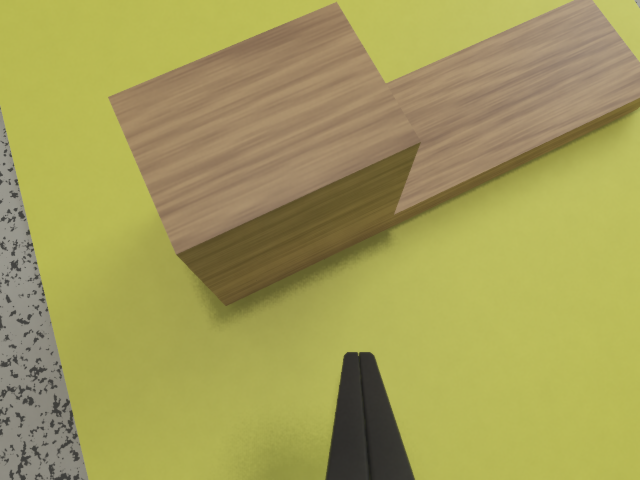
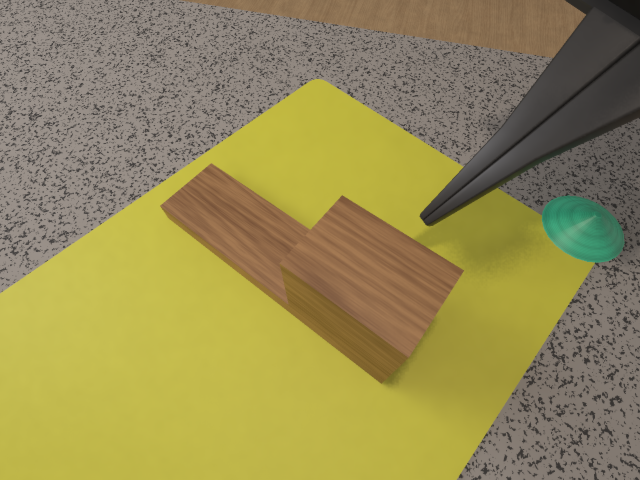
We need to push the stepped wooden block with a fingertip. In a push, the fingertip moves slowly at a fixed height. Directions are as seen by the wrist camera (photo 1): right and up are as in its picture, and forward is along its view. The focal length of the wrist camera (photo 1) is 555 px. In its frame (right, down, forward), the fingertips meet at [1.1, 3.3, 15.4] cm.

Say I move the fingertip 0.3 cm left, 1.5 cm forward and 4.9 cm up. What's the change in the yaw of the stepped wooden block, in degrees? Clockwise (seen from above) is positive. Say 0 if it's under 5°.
0

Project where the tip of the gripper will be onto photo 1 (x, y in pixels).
[344, 188]

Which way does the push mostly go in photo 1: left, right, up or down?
up

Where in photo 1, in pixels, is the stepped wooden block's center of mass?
[340, 154]

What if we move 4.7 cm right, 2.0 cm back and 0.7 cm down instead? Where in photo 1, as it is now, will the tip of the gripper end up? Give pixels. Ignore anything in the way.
[560, 406]

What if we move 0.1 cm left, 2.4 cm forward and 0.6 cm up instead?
[350, 325]

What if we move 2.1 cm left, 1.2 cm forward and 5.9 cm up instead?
[285, 152]

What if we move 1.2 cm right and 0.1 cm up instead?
[402, 354]
